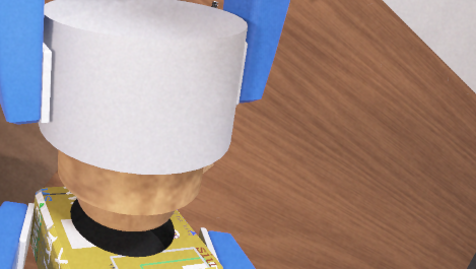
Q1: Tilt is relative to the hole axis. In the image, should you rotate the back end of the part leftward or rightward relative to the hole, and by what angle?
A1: Rightward, 5°

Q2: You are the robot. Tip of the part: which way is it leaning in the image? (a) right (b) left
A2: a

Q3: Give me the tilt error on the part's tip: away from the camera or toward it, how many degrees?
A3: Away from the camera, 3°

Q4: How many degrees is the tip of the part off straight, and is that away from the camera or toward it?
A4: 3°, away from the camera

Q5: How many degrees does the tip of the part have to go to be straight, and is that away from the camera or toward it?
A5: 3°, toward the camera
